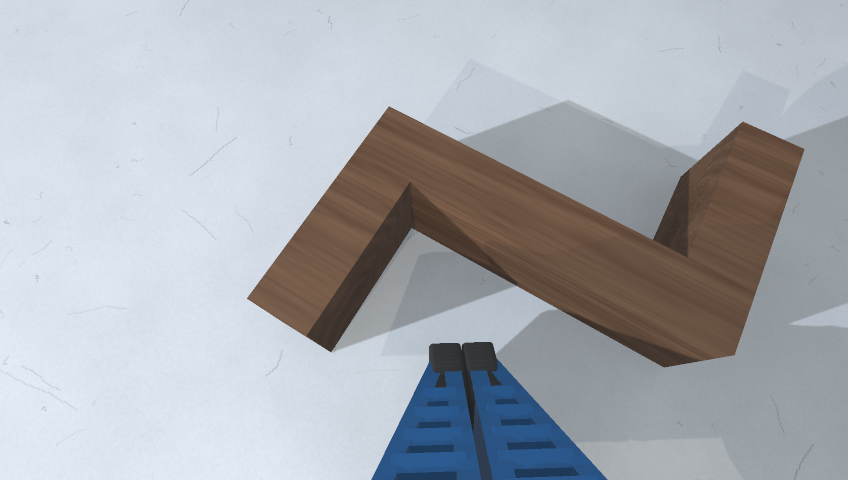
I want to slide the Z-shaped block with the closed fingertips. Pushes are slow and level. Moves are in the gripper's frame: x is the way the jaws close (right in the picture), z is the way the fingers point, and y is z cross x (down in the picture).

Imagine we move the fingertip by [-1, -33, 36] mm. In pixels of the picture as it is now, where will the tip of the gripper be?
[445, 186]

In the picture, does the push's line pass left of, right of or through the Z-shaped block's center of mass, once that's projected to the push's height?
Left of it

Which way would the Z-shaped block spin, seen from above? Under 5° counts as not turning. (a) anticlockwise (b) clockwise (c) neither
b
